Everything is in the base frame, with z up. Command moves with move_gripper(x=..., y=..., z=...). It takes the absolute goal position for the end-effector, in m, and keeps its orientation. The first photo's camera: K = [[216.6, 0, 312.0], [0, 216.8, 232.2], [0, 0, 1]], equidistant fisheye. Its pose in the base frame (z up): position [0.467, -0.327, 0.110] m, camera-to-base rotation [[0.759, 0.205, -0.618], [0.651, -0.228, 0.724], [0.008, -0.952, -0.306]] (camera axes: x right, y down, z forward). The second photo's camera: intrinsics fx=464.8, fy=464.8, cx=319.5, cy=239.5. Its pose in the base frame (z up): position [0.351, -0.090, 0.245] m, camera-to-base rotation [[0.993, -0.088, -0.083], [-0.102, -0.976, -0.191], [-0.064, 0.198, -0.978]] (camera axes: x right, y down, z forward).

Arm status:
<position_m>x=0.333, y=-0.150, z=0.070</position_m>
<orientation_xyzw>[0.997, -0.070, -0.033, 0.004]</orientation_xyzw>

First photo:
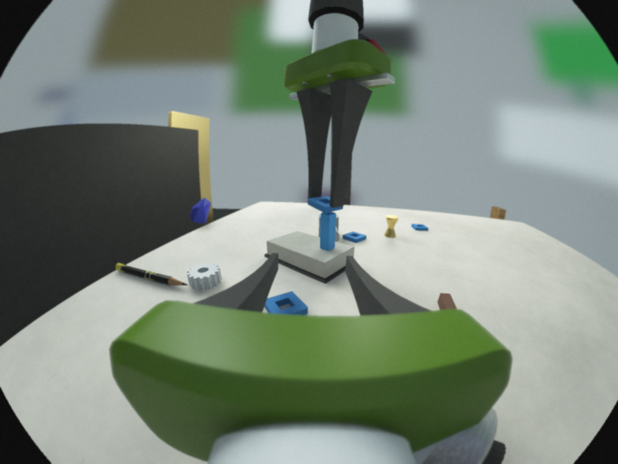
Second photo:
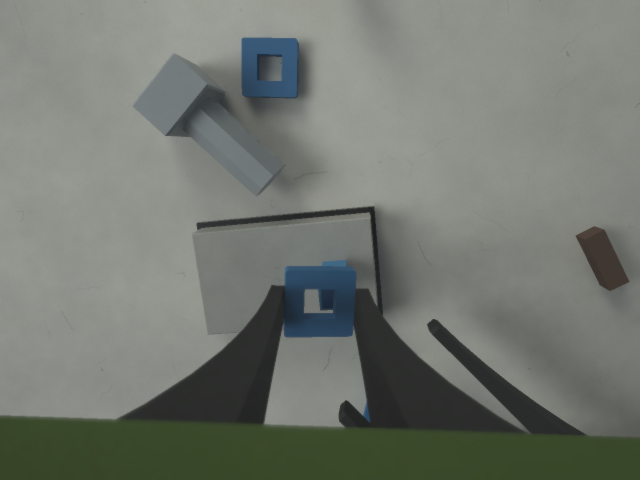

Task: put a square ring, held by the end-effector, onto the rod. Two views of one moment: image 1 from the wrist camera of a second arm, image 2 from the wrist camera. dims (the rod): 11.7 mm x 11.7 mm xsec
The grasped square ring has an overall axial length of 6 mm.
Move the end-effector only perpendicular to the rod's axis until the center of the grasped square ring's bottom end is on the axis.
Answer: move_gripper(x=0.338, y=-0.151, z=0.070)

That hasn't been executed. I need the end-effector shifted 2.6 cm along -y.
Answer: move_gripper(x=0.333, y=-0.176, z=0.070)
